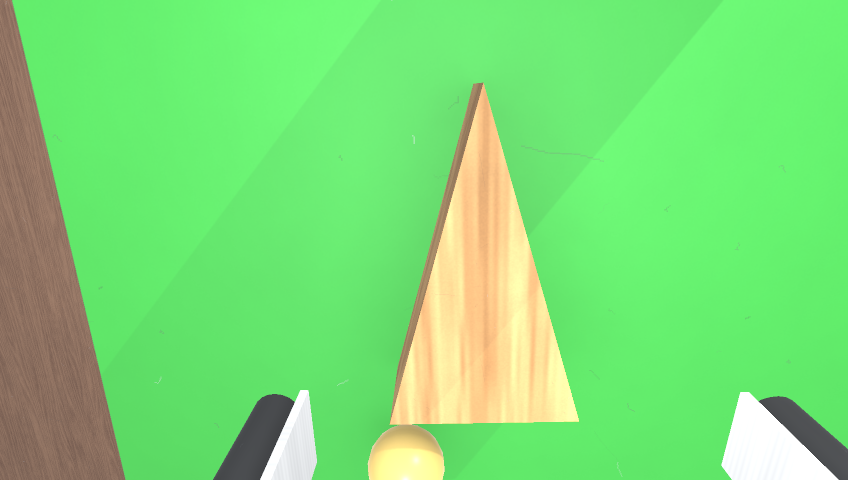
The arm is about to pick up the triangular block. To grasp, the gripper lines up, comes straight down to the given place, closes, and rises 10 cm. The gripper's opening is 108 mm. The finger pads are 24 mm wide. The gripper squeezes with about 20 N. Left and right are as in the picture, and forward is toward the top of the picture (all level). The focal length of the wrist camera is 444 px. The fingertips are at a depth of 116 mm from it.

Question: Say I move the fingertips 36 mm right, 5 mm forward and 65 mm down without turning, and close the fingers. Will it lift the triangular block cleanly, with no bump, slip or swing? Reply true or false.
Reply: false

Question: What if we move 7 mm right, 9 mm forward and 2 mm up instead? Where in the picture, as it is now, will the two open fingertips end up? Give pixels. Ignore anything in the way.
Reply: (337, 402) and (772, 404)

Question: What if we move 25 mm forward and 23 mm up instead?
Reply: (271, 407) and (834, 410)
